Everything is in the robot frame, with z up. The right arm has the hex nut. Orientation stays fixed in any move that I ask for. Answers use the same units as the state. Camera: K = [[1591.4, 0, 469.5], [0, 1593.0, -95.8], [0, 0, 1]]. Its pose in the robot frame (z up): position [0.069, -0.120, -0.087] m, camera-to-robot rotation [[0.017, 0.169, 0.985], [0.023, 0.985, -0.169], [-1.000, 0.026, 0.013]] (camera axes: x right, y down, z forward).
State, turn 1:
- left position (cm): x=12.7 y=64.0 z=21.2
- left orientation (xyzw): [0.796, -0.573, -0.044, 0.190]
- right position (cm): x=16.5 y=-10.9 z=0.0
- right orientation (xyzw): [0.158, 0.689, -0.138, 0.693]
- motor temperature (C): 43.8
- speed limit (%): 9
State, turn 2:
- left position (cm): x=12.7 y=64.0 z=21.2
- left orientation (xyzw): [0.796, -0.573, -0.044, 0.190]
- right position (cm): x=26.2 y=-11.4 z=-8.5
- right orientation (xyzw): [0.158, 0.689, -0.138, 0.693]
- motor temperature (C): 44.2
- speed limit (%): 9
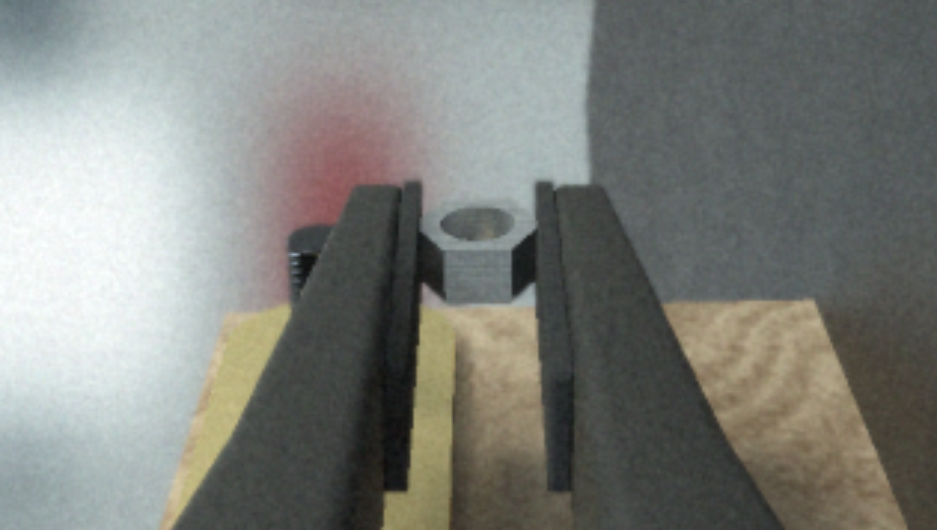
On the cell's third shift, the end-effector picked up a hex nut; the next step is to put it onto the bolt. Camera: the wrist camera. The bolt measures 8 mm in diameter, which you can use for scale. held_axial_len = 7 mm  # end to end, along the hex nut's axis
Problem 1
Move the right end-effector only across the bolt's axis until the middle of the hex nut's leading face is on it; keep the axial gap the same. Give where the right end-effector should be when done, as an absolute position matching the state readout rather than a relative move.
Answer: x=27.5 y=-12.0 z=-6.5
